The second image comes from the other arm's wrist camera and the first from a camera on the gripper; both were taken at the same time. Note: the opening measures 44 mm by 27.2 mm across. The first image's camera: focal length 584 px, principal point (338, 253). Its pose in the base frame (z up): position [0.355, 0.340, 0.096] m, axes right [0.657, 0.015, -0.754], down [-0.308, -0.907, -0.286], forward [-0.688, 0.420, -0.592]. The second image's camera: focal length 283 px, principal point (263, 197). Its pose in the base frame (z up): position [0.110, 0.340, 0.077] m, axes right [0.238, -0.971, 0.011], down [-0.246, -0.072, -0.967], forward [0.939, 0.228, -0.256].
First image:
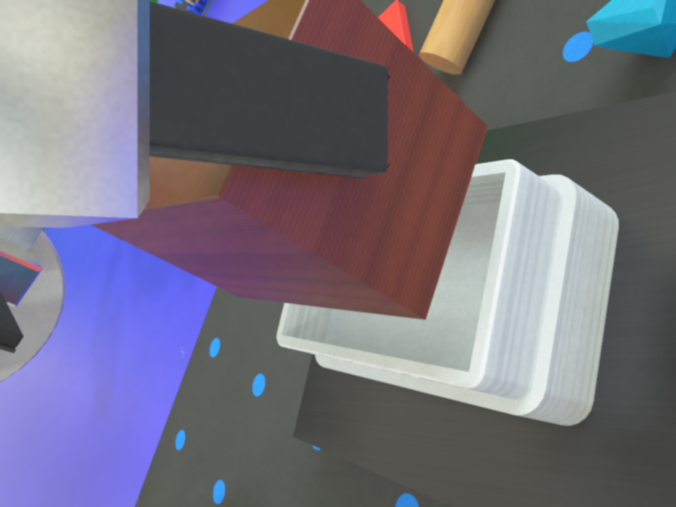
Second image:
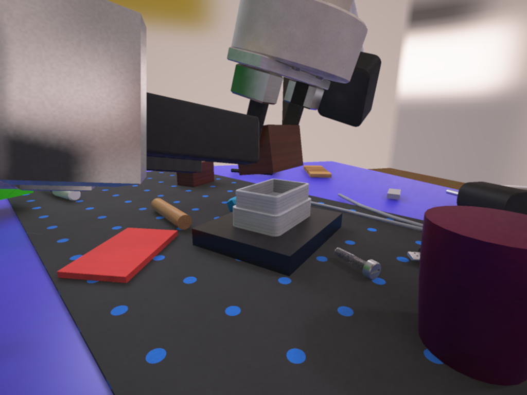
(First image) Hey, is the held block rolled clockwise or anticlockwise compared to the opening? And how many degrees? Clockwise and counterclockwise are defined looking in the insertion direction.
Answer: 0 degrees
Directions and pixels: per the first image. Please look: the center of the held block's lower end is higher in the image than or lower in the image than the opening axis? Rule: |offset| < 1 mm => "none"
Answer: Higher
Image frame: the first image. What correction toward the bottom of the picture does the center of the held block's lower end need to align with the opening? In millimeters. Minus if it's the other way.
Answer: 4.1
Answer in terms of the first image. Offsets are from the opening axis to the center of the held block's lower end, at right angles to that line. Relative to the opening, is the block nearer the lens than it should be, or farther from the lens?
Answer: Nearer
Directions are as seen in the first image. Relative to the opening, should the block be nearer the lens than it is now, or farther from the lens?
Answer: Farther
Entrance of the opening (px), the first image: (375, 266)
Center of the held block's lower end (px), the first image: (345, 225)
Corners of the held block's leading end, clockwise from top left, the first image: (295, 166), (488, 127), (427, 320), (240, 298)
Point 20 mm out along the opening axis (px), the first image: (274, 227)
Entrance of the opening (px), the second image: (274, 186)
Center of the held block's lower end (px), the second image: (273, 170)
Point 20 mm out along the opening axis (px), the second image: (275, 156)
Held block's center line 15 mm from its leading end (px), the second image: (270, 148)
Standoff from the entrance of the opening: 10.4 mm
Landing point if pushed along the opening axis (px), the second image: (272, 185)
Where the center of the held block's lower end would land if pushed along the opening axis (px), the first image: (394, 246)
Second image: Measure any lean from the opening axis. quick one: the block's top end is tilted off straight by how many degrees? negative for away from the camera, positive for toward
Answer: -5°
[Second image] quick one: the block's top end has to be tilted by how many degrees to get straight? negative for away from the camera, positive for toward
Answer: +5°
